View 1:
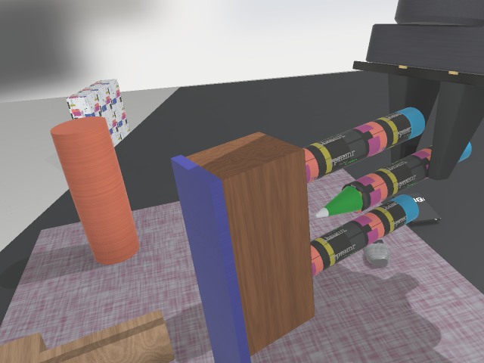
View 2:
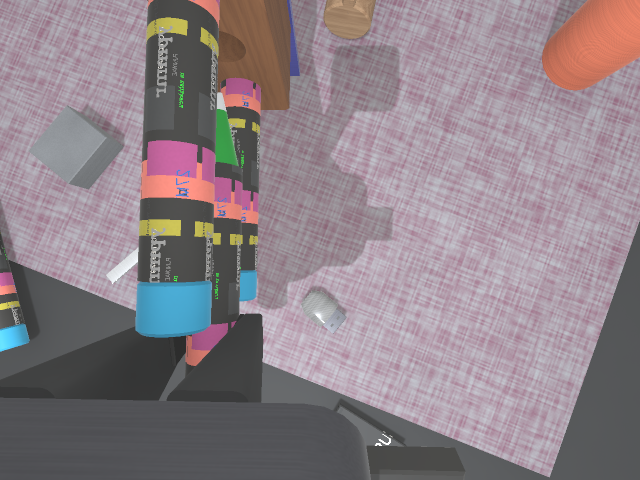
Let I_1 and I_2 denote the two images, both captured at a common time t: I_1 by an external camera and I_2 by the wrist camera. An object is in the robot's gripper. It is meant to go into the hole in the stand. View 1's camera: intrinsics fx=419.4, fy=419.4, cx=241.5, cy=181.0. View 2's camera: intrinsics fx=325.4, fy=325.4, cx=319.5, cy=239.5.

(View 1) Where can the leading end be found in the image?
[315, 216]
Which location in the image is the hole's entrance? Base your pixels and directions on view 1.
[292, 222]
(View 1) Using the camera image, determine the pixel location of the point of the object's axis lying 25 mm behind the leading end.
[347, 201]
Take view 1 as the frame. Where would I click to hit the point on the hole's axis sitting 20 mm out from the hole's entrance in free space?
[319, 209]
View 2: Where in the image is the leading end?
[219, 93]
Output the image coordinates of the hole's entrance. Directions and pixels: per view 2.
[220, 47]
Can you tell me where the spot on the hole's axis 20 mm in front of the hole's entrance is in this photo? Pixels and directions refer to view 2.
[218, 99]
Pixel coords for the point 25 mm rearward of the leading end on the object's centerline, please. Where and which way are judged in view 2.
[218, 157]
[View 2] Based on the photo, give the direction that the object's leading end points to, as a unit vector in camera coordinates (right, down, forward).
[0.01, -1.00, 0.05]
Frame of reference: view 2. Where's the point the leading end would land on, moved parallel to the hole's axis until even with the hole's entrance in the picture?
[220, 52]
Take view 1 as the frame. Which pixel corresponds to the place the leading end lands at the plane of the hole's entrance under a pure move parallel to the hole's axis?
[293, 227]
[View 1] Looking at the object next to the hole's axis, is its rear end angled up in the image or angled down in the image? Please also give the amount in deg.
0.0°
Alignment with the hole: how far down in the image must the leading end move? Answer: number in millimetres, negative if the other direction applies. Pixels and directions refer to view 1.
-2.6
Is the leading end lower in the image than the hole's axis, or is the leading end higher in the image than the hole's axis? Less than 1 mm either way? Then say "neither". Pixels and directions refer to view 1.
Lower
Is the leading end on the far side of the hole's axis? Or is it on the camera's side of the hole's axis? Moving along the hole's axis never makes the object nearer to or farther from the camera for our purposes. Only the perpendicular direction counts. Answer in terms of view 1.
Far side
